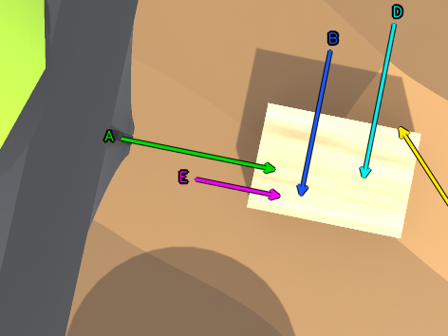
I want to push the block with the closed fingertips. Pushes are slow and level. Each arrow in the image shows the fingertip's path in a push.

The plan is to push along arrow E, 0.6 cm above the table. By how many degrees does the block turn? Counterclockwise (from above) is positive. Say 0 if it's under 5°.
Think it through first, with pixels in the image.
The push goes from (196, 179) to (278, 195).
In the image, it goes mostly right.
The center of mass is at (334, 171).
The push's line passes below the center of mass.
Pushing right, below the center of mass, turns it counterclockwise.
Answer: 6
